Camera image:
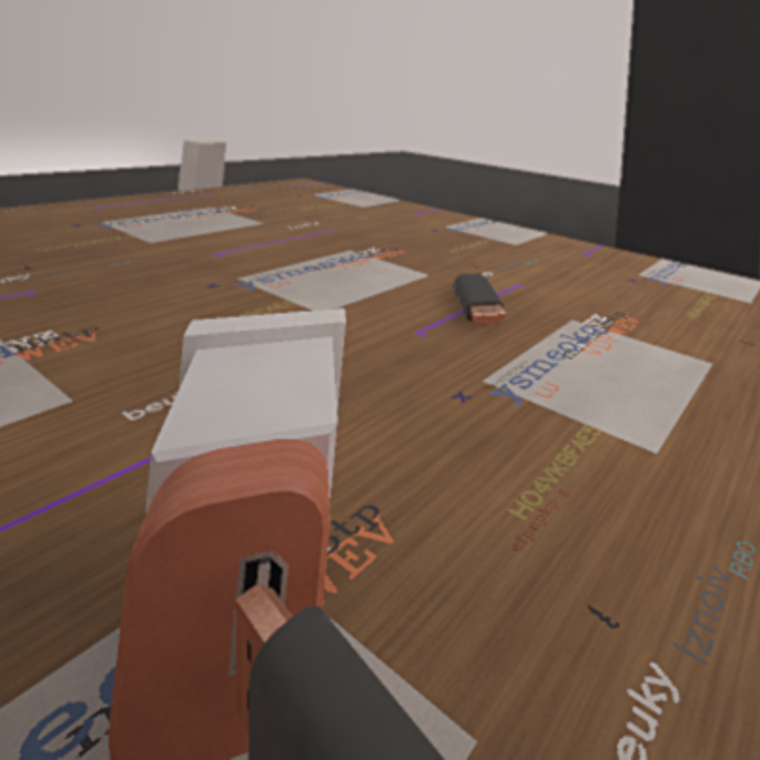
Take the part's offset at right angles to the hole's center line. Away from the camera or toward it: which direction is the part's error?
Toward the camera.
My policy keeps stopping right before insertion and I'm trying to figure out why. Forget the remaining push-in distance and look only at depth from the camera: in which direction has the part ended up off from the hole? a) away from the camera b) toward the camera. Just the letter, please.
b
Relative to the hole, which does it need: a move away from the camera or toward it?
away
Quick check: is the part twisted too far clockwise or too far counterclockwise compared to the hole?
counterclockwise
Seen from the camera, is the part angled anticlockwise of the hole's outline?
Yes
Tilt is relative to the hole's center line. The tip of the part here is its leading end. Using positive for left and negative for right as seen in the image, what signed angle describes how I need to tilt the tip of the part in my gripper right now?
-28°
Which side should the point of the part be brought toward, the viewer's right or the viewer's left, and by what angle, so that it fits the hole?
The viewer's right, 28°
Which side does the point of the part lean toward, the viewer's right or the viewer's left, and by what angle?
The viewer's left, 28°
